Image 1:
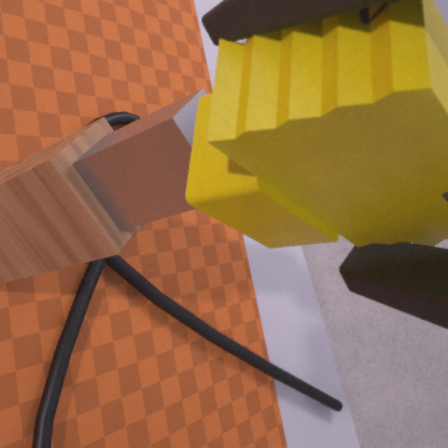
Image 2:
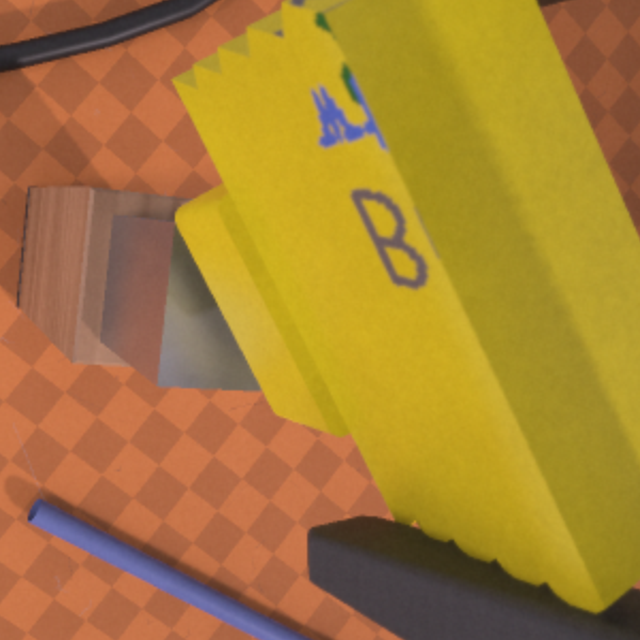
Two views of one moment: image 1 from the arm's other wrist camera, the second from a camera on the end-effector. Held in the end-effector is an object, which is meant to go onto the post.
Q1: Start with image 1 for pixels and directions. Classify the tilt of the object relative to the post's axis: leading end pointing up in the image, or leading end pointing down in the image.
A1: Up
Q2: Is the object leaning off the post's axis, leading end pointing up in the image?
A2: Yes
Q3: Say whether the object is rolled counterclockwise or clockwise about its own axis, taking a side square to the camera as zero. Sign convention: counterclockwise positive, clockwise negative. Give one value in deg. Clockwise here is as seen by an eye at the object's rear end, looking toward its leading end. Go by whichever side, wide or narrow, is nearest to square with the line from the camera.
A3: -29
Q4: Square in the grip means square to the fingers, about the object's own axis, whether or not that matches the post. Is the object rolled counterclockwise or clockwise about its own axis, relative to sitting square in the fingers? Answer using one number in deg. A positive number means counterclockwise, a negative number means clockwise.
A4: 29
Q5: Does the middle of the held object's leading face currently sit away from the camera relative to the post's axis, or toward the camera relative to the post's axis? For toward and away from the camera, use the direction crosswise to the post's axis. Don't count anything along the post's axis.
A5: Toward
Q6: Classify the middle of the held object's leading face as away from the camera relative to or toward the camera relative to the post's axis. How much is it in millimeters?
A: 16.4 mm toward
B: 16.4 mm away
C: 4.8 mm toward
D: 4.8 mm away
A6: C
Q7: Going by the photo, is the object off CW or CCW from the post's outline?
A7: It's off 34° CCW.
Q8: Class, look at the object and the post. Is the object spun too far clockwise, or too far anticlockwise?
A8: anticlockwise
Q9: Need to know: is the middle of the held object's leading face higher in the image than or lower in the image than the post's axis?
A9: Lower
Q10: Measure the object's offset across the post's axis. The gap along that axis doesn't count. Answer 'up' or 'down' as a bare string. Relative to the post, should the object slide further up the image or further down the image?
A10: up
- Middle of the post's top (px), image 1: x=214, y=142
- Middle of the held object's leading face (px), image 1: x=236, y=175
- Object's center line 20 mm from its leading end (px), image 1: x=334, y=155
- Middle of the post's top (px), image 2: x=218, y=309
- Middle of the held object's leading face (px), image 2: x=298, y=274
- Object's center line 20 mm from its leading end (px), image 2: x=389, y=273
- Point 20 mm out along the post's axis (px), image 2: x=285, y=334
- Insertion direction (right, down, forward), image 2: [-0.28, -0.10, 0.95]
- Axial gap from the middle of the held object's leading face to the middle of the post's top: 6.0 mm
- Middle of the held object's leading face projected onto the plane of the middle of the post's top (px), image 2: x=278, y=269
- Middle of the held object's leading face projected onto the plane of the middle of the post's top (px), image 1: x=213, y=183
